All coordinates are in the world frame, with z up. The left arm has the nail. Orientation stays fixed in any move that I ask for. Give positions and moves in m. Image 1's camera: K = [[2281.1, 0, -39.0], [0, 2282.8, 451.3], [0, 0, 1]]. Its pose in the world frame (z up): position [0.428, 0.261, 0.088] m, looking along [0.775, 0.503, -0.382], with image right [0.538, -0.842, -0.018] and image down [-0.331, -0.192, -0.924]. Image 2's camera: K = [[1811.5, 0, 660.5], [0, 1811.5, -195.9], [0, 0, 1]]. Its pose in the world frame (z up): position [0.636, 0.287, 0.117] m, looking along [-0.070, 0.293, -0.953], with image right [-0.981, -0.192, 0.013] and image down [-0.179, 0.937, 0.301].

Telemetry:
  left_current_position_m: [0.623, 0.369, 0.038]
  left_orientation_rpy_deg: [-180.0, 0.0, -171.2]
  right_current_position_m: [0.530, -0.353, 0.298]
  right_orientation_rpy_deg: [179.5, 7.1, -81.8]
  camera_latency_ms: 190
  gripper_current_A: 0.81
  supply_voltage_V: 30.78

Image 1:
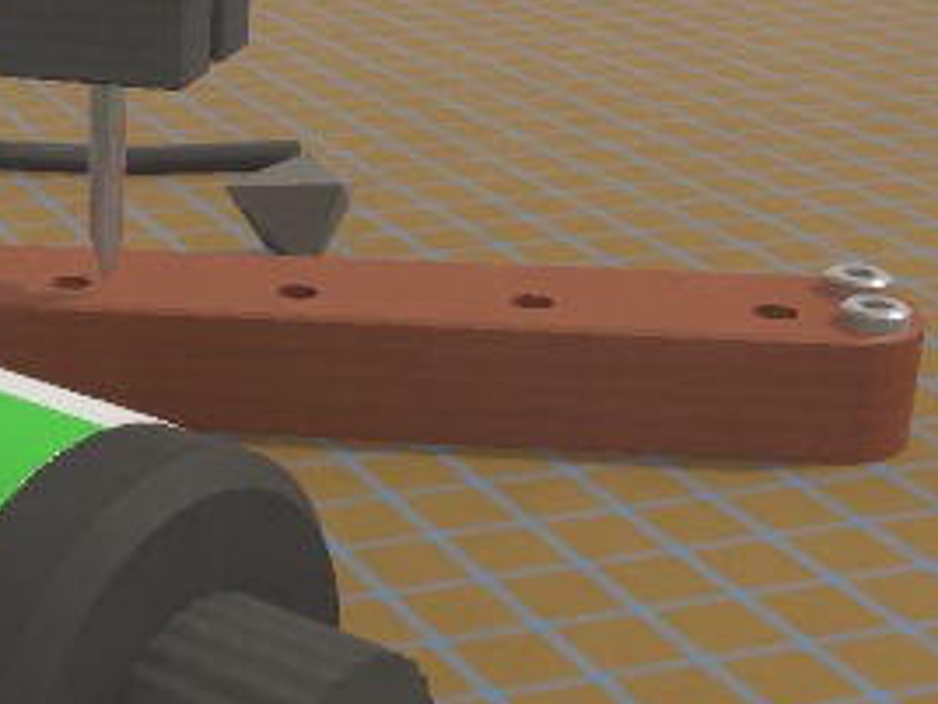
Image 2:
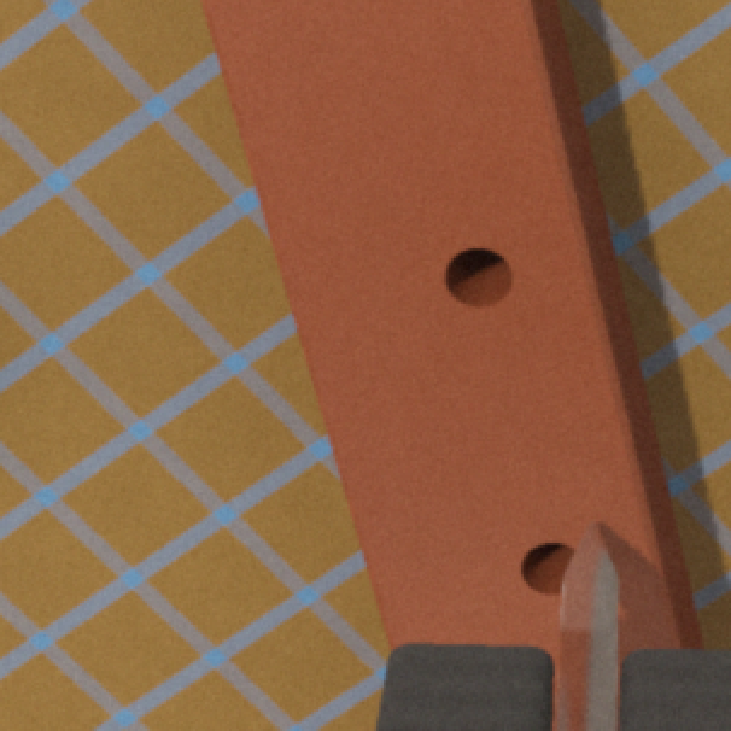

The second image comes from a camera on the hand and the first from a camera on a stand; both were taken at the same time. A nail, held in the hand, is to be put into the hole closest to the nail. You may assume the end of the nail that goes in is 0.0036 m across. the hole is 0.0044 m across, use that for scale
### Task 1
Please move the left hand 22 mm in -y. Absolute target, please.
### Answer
[0.623, 0.347, 0.038]
